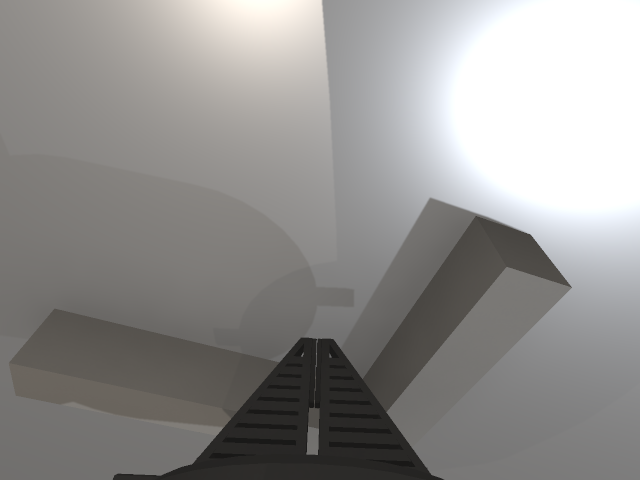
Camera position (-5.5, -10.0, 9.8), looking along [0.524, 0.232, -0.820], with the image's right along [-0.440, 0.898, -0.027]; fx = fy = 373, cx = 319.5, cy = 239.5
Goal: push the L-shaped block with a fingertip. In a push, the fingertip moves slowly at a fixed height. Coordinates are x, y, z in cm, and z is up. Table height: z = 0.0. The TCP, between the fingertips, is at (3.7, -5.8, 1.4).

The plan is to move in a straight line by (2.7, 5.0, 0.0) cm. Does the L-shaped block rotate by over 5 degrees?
Yes

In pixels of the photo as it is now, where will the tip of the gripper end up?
(398, 418)
